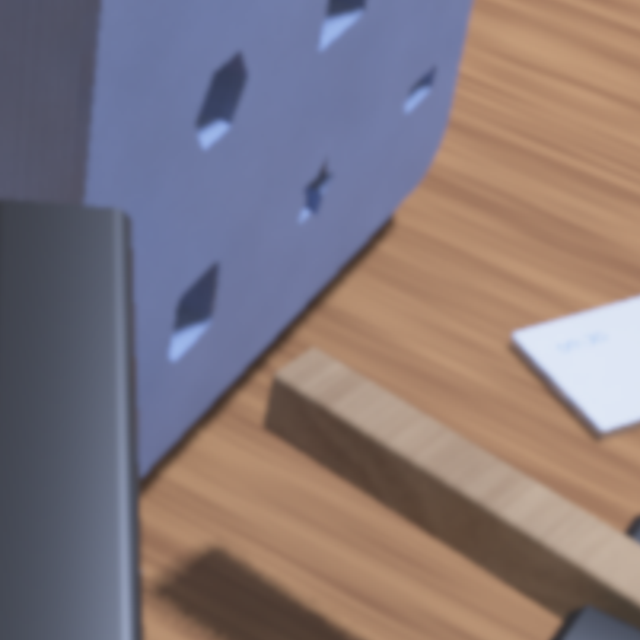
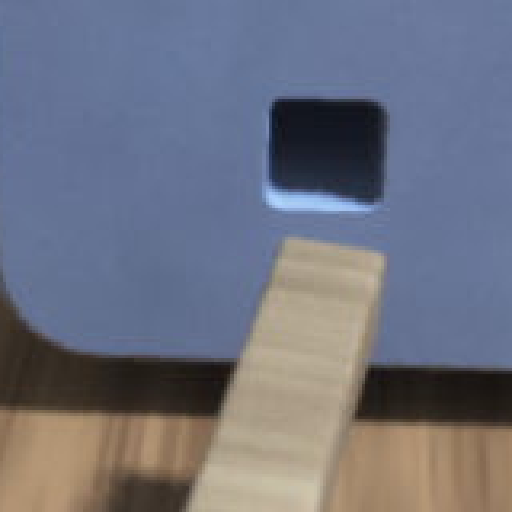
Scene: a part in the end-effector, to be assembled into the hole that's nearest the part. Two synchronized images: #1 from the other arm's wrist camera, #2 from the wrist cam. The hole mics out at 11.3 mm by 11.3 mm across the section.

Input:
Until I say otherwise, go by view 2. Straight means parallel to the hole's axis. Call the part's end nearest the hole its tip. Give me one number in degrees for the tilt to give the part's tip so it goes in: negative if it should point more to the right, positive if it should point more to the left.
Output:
+9°

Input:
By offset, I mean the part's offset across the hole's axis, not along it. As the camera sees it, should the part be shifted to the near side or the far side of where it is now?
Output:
the near side

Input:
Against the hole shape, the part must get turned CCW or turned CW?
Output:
CCW
